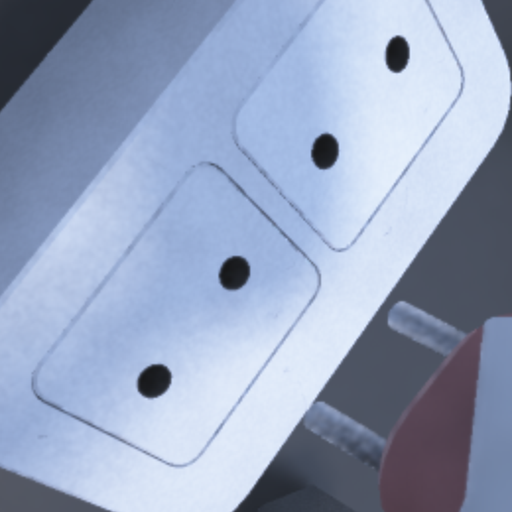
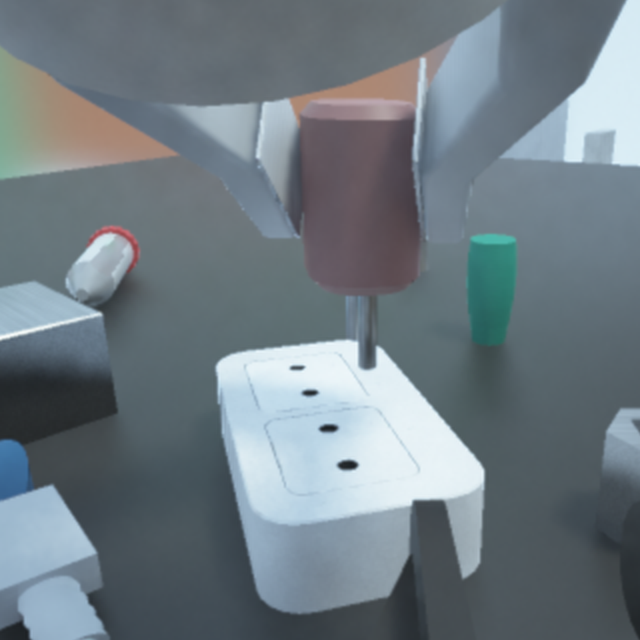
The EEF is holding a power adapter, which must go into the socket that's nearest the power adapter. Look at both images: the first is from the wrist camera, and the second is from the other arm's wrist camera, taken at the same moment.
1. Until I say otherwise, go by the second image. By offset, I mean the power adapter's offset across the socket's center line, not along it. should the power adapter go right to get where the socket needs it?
no
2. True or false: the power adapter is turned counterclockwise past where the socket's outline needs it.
False
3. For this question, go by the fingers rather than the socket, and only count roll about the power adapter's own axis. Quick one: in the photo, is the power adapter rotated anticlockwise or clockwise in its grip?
It's rotated anticlockwise in its grip.
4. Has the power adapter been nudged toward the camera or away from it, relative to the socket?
Away from it
